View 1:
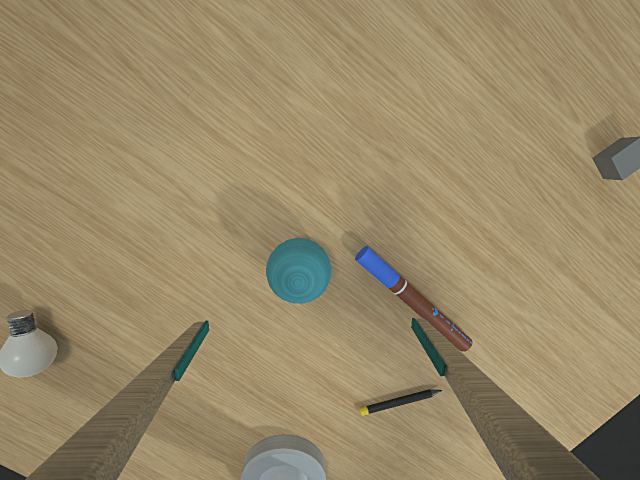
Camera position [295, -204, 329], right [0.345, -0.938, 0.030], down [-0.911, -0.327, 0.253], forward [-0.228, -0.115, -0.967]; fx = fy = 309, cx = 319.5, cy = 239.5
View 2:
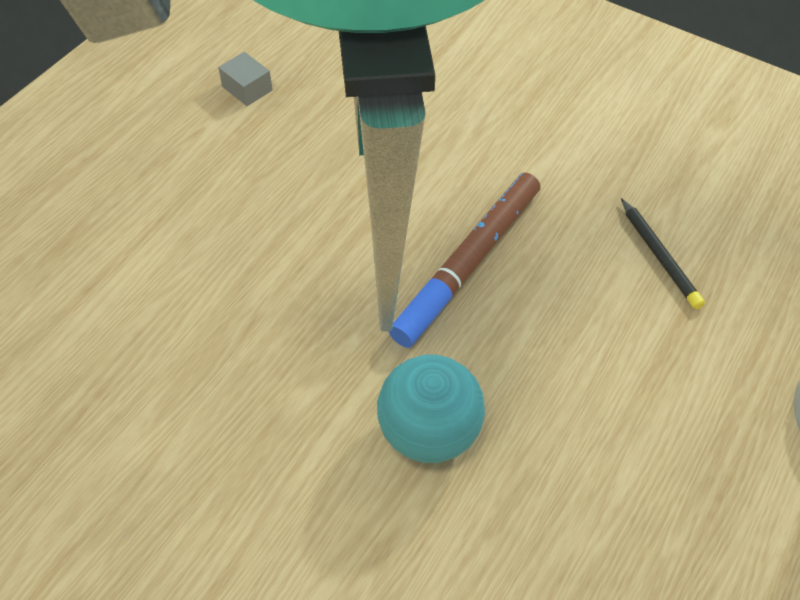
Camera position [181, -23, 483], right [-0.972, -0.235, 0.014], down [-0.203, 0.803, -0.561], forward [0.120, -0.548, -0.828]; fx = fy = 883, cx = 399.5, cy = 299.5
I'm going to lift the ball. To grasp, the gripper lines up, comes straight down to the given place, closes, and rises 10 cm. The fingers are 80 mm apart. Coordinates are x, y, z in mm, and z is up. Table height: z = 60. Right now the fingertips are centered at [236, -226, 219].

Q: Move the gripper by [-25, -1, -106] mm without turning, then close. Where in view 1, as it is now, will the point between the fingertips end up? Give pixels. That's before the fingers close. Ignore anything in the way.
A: [300, 279]

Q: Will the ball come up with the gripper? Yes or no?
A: No

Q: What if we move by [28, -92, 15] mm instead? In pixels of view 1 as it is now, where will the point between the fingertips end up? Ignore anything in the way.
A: [575, 355]

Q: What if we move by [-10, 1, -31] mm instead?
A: [302, 308]
